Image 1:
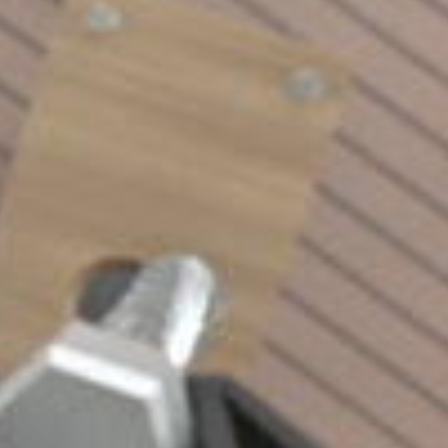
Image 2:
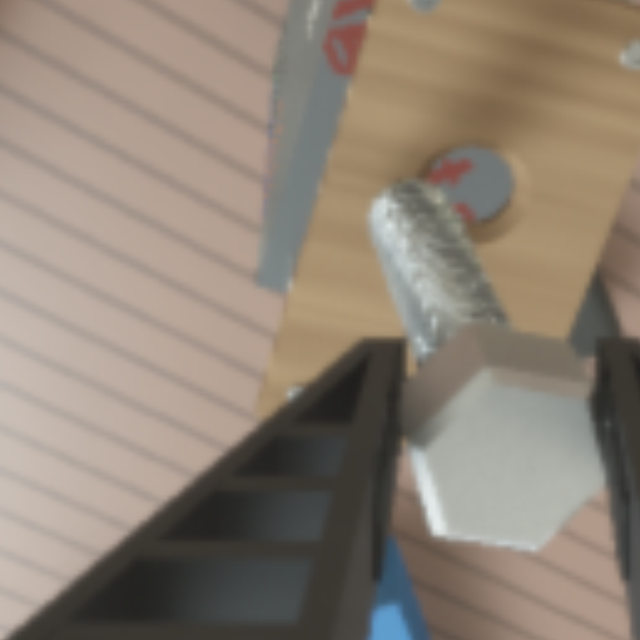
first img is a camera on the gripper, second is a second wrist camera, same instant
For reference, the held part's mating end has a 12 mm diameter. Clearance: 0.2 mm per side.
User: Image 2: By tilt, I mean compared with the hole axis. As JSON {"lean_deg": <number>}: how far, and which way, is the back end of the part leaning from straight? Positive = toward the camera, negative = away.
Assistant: {"lean_deg": 6}
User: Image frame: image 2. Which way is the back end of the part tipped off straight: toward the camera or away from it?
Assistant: The back end is tipped toward the camera.
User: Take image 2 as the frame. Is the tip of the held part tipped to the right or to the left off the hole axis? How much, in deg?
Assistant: left, 7°
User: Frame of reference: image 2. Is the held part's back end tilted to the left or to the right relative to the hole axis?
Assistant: right
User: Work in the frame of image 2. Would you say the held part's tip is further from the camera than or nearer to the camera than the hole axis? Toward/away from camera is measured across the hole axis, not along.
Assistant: further
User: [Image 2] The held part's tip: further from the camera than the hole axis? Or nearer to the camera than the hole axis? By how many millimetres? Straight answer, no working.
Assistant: further, 1.9 mm
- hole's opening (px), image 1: (118, 315)
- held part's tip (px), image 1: (179, 296)
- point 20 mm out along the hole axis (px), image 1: (105, 335)
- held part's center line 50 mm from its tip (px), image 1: (109, 403)
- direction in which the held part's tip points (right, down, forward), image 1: [0.20, -0.21, 0.96]
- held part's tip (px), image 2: (411, 218)
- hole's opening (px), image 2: (472, 193)
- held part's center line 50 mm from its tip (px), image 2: (481, 384)
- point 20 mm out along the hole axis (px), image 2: (485, 266)
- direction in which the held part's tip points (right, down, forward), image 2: [-0.20, -0.36, 0.91]
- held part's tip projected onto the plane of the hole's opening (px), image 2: (411, 215)
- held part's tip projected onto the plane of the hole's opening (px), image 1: (179, 295)
